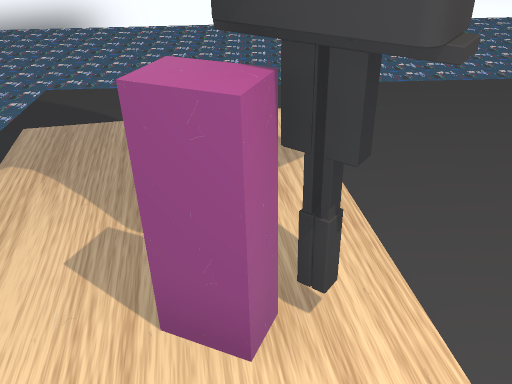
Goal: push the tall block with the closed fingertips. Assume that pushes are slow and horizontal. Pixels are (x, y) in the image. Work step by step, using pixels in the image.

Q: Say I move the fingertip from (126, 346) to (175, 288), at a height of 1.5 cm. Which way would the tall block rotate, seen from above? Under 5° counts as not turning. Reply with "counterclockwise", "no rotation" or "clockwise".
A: Center of mass: (211, 217)
Looking along the push, its line passes 2.4 cm left of the center of mass.
Pushing on the left turns it clockwise.
Answer: clockwise
